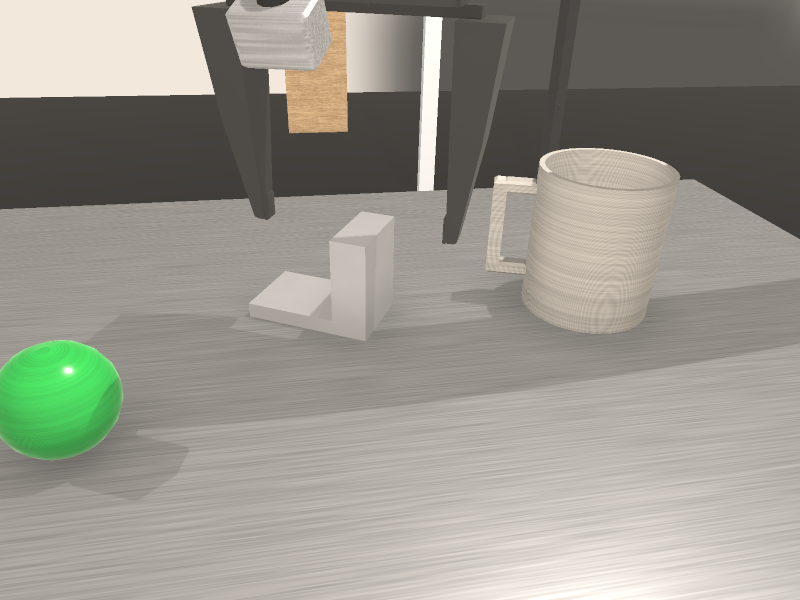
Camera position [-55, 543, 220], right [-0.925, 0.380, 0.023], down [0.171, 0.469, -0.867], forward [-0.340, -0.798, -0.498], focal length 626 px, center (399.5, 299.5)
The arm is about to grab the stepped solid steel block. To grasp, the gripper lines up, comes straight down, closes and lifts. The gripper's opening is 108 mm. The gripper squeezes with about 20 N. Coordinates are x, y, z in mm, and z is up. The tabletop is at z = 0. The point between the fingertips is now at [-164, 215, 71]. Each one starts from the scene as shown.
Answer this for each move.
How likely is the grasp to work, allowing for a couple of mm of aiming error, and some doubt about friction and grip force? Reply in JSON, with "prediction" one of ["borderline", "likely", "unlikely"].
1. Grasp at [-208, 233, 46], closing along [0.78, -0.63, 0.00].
{"prediction": "unlikely"}
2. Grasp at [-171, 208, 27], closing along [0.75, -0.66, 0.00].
{"prediction": "likely"}
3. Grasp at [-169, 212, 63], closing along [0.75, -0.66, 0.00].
{"prediction": "borderline"}
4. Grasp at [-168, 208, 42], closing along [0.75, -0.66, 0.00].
{"prediction": "likely"}
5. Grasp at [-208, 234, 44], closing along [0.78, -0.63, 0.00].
{"prediction": "unlikely"}
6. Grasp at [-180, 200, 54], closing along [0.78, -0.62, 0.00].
{"prediction": "likely"}
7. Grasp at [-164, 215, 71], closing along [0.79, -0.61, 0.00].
{"prediction": "unlikely"}
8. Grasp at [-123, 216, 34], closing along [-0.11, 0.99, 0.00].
{"prediction": "unlikely"}
